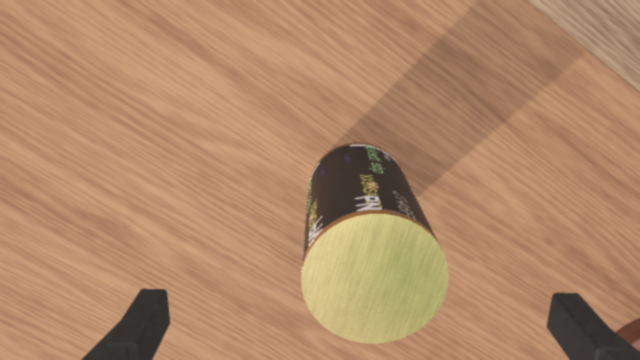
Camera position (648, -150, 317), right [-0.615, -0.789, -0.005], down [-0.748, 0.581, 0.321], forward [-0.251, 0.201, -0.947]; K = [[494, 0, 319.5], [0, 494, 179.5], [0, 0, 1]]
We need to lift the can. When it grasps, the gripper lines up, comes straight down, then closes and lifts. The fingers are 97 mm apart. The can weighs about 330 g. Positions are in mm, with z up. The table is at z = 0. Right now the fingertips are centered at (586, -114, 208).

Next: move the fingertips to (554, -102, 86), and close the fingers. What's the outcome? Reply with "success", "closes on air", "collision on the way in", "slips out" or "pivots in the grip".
success

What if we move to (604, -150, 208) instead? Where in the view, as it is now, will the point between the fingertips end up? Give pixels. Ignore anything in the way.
(438, 169)

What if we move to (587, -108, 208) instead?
(339, 316)

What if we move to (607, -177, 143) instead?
(456, 61)

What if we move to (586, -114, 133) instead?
(345, 201)

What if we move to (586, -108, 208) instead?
(341, 319)

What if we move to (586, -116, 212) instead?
(366, 313)

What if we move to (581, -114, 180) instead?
(362, 269)

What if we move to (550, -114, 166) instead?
(409, 308)
